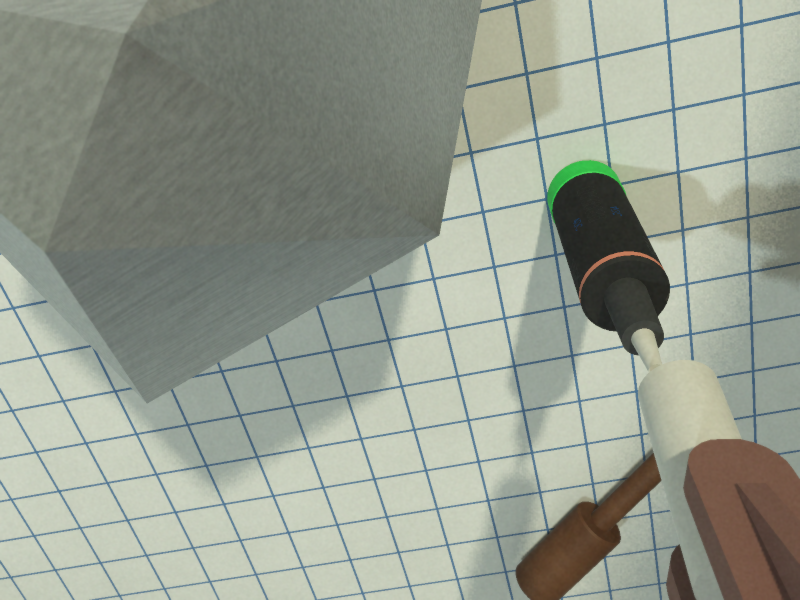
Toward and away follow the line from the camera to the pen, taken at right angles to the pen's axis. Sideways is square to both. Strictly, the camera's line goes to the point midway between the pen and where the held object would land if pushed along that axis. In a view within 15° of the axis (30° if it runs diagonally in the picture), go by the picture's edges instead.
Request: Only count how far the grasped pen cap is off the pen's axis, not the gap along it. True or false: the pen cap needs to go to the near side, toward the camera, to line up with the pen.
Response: False
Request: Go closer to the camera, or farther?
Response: Farther.
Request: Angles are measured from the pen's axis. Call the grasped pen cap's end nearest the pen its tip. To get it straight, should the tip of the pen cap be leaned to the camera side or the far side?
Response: Lean it 4.5° to the far side.
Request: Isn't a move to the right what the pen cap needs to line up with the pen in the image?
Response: No
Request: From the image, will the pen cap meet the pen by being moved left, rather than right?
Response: Yes
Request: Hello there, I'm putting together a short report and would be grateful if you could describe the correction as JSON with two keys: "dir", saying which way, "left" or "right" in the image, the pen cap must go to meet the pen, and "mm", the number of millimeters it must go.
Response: {"dir": "left", "mm": 2}
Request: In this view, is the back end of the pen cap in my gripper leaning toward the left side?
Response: Yes
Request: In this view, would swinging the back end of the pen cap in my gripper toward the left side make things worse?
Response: Yes
